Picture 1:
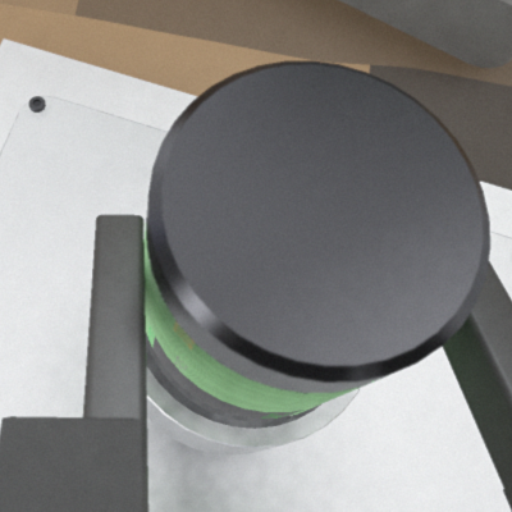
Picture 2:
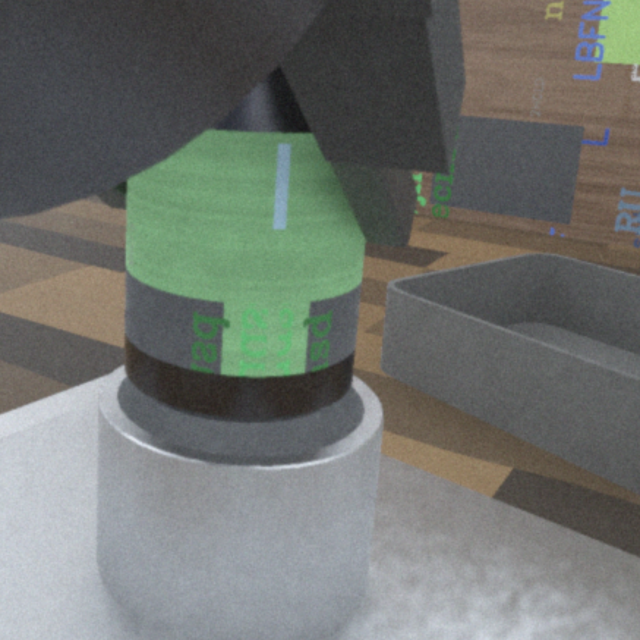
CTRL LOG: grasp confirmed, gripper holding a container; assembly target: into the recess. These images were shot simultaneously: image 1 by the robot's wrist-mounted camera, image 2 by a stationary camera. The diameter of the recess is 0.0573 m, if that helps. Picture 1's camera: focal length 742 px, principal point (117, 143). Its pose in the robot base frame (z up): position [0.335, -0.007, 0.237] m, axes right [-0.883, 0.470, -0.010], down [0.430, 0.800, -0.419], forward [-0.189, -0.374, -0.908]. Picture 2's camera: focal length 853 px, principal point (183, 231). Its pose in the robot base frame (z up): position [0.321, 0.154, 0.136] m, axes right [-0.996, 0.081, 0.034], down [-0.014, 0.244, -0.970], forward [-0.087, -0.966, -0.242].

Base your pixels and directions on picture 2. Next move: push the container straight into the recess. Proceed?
Yes. It's lined up and straight, so push it straight in.
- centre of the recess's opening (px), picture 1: (244, 305)
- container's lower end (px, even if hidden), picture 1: (247, 307)
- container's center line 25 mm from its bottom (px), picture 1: (265, 282)
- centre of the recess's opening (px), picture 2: (239, 395)
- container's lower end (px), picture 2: (237, 375)
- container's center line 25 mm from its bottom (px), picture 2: (242, 270)
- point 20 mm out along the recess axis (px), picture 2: (244, 314)
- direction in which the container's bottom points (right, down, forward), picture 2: [-0.03, 0.97, 0.24]
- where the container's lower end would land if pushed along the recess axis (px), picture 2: (236, 398)
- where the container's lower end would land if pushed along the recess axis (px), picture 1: (244, 313)

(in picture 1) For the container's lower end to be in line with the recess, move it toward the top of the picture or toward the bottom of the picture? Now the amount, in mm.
up, 1.8 mm

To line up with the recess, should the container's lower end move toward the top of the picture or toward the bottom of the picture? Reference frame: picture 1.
up
